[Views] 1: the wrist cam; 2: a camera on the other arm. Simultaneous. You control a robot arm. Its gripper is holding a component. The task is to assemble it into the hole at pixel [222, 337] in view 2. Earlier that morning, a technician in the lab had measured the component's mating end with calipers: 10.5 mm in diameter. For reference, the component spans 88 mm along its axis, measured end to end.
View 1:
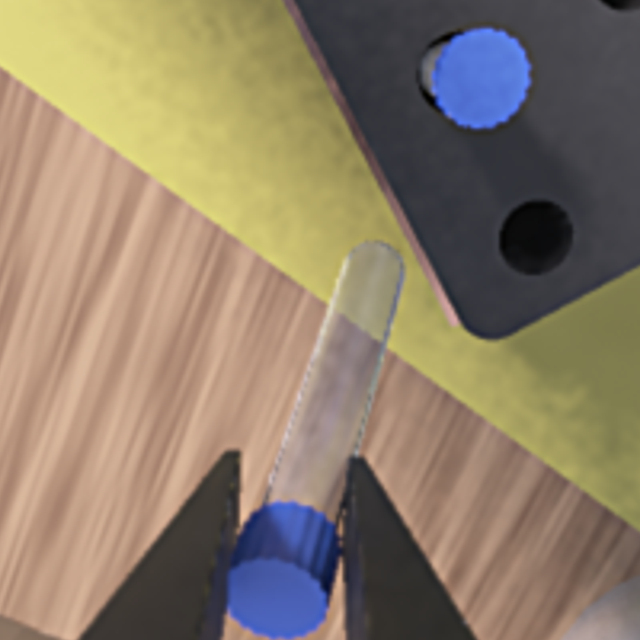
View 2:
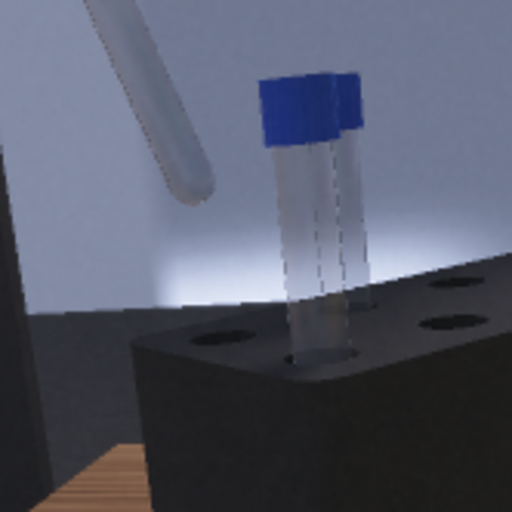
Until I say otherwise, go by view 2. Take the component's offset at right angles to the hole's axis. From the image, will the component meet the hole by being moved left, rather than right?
No
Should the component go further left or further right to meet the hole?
right
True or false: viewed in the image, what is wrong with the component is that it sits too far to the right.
False
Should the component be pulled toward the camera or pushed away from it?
pulled
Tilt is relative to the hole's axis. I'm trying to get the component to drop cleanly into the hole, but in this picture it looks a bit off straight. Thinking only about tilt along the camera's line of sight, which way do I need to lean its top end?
Toward the camera
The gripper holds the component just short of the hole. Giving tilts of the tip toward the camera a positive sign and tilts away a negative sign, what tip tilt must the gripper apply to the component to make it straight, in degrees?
-8°
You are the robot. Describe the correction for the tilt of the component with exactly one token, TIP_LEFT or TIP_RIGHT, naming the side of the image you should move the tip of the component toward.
TIP_LEFT
